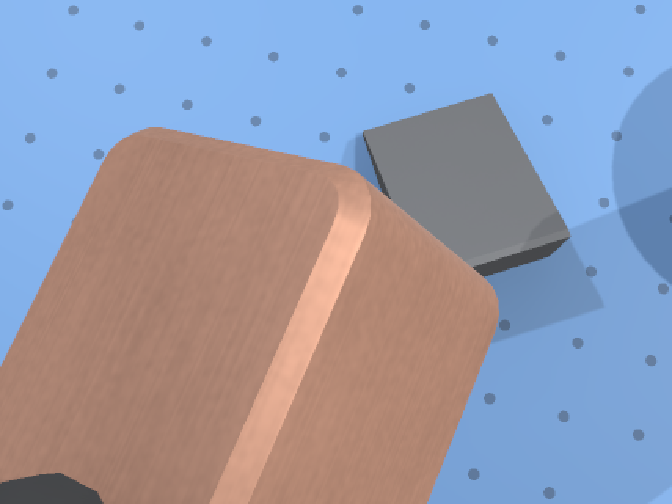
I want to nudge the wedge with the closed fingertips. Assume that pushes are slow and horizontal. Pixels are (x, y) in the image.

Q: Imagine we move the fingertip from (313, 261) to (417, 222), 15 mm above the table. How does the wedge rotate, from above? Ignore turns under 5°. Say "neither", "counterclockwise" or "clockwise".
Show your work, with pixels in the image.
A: In the image, it goes mostly right.
The center of mass is at (466, 208). Projected to the push's height, it's at (469, 202).
The push's line passes through the center of mass.
Pushing right, through the center of mass, slides it with almost no turn.
Answer: neither
